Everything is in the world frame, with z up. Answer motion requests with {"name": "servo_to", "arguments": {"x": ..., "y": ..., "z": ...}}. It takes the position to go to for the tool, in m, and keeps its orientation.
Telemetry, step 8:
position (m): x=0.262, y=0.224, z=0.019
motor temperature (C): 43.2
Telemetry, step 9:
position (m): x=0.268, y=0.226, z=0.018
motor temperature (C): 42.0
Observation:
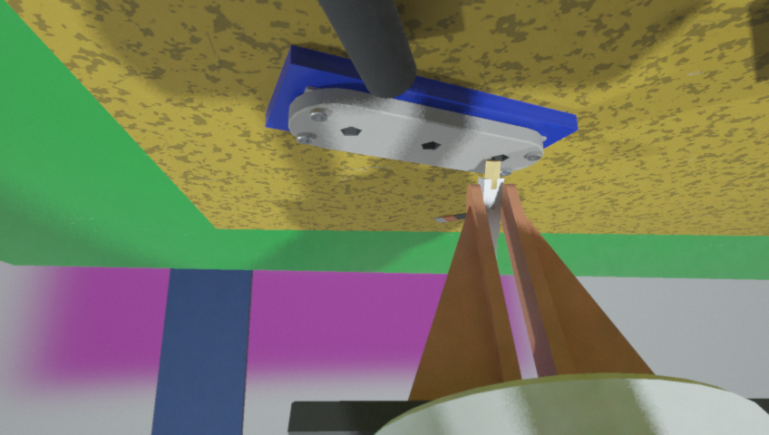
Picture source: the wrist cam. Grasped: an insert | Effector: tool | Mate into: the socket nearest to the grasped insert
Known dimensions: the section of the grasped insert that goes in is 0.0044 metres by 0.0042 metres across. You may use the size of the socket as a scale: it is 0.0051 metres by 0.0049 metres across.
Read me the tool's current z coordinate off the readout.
0.018
